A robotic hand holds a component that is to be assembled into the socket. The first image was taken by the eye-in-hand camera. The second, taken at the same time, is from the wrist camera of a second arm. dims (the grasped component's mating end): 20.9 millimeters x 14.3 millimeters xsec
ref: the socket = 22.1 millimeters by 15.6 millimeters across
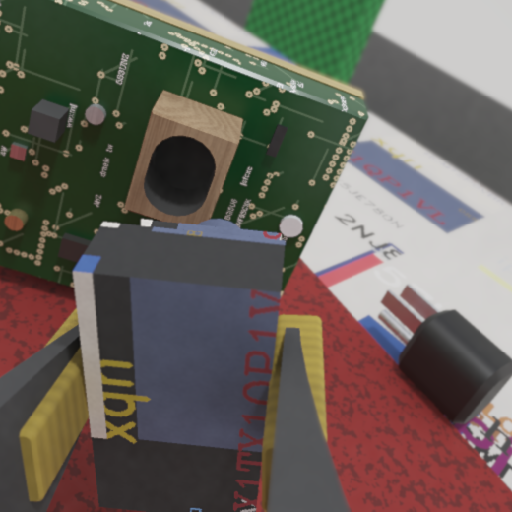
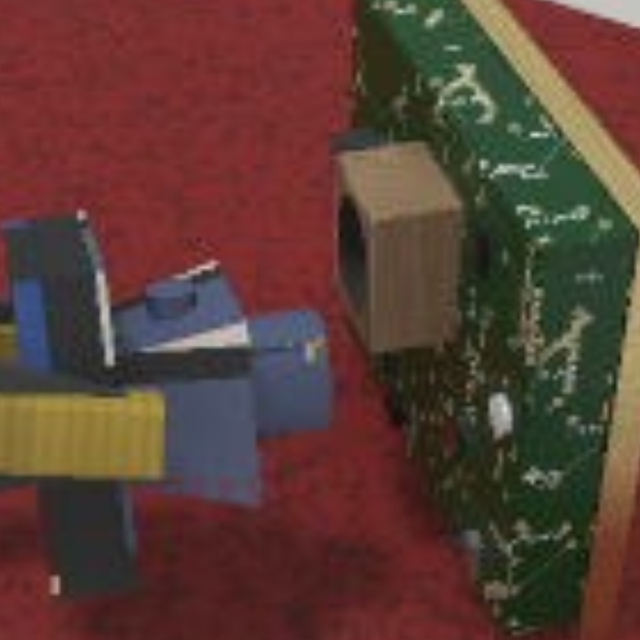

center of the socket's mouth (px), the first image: (179, 177)
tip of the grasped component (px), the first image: (218, 254)
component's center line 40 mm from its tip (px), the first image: (187, 373)
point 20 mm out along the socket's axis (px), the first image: (164, 219)
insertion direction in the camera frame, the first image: [0.01, -0.52, 0.85]
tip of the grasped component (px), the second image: (321, 368)
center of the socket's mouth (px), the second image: (351, 254)
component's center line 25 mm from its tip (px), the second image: (174, 389)
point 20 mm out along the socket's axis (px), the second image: (238, 273)
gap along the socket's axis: 9.5 mm
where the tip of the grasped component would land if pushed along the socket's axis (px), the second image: (376, 358)
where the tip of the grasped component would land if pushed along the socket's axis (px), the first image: (222, 233)
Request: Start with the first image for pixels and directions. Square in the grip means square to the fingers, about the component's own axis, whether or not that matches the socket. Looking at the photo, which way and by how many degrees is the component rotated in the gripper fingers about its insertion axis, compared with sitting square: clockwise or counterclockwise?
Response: clockwise, 5°
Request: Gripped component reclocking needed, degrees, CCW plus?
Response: +5°
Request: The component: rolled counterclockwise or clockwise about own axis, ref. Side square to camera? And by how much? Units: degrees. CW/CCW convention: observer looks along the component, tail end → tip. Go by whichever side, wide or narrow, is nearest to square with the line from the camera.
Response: counterclockwise, 10°
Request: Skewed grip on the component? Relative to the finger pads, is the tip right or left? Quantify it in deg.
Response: 0°
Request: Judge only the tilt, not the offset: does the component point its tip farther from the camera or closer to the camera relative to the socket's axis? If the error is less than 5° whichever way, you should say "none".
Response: none
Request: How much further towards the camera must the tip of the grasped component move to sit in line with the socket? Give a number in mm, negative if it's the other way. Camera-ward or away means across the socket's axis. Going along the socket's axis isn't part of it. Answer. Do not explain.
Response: 12.7
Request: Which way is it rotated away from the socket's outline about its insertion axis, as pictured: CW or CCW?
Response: CCW
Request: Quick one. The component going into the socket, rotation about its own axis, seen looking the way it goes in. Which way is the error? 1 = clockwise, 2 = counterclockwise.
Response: 2
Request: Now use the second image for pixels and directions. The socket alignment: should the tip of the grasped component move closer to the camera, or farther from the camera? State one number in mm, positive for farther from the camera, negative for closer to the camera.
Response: 4.3
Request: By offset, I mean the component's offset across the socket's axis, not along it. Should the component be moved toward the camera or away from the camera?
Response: away from the camera
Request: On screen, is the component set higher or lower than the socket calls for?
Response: lower
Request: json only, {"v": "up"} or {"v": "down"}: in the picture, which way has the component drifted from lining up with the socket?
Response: {"v": "down"}
